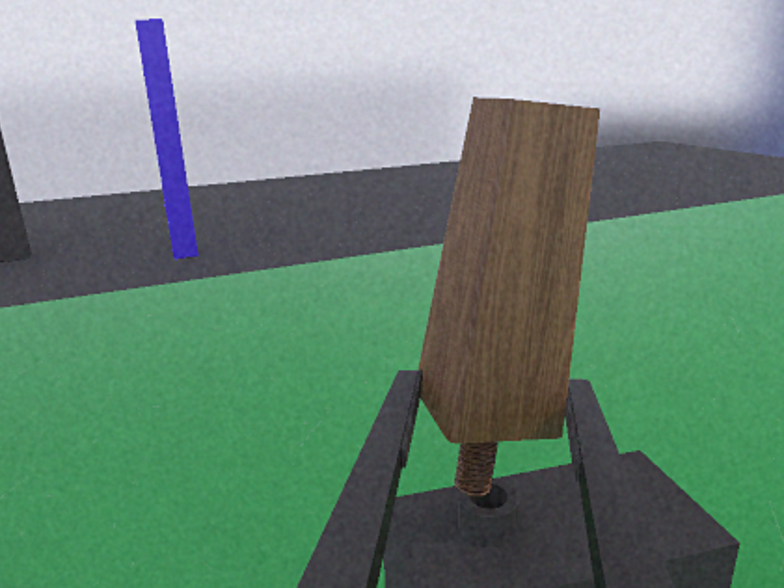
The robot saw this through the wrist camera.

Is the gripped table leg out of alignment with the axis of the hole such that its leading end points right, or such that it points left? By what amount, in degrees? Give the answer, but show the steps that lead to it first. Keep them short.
Leading end at [472, 485]
50 mm back along its center line: [500, 309]
If it were straight, that would be at [475, 313]
The difference has a component of 25.0 px right
At about 4.22 px/mm, that's 25.0 / 4.22 = 5.9 mm
Its back end leans asin(5.9 / 50) = 7° that way, so its leading end points left
Answer: 7° left

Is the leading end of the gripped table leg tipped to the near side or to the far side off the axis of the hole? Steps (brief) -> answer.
If it were straight, the gripped table leg would be seen about 52° from end-on
It's seen about 57° from end-on
Its back end leans 57 - 52 = 5° to the far side, so its leading end points to the near side
Answer: near side

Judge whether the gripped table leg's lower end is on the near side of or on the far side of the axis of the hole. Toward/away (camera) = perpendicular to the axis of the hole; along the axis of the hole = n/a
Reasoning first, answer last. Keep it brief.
Leading end at [472, 485], hole at [488, 495]
Gap along the axis ≈ 5.9 mm
Pushed straight in, it lands at [471, 503]
Its miss has a component of 9.6 px to the near side
Scale that way ≈ 2.44 px/mm
Offset = 9.6 / 2.44 = 3.9 mm
Answer: near side

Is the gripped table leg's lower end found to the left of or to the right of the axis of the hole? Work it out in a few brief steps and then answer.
Leading end at [472, 485], hole at [488, 495]
Gap along the axis ≈ 5.9 mm
Pushed straight in, it lands at [471, 503]
Its miss has a component of 16.1 px left
Scale that way ≈ 3.72 px/mm
Offset = 16.1 / 3.72 = 4.3 mm
Answer: left

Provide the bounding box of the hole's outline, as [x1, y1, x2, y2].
[468, 483, 507, 508]

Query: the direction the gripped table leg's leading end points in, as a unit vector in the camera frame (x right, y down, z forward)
[-0.10, 0.95, 0.29]

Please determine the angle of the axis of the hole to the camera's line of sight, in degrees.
51

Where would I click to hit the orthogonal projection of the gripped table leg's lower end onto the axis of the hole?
[488, 477]
